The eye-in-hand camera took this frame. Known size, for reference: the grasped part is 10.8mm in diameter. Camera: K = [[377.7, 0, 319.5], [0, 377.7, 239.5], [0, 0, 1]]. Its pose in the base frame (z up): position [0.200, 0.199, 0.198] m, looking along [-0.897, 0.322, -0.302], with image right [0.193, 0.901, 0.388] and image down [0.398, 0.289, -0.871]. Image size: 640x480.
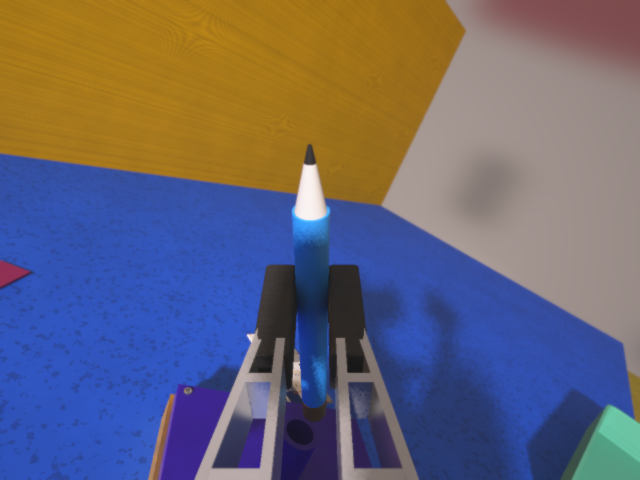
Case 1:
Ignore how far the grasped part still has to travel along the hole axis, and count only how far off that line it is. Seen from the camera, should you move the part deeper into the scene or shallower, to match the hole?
Deeper

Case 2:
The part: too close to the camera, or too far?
Too close

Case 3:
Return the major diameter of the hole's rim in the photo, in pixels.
30

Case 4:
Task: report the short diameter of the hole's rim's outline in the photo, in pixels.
22

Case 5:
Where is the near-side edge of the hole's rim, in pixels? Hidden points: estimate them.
(294, 441)

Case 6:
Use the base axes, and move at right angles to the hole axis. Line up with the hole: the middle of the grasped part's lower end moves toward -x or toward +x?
-x

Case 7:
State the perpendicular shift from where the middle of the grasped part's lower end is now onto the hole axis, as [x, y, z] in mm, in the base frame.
[-3.6, 0.4, 0.0]

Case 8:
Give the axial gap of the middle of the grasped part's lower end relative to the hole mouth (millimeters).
17

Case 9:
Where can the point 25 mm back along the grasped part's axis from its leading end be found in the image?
(313, 380)

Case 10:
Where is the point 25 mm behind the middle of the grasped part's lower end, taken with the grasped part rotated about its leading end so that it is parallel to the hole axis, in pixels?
(336, 369)

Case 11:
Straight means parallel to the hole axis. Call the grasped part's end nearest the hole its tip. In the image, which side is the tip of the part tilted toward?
Right

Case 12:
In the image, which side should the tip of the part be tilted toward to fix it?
Left

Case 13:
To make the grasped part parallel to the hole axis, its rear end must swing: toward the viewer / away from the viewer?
away

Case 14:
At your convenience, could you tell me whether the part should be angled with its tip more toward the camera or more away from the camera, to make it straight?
Toward

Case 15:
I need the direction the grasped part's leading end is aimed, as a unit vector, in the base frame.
[-0.22, 0.42, -0.88]

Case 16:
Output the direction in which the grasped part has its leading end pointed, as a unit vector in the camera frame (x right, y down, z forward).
[0.00, 0.80, 0.60]

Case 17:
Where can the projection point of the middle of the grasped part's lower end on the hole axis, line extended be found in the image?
(313, 405)
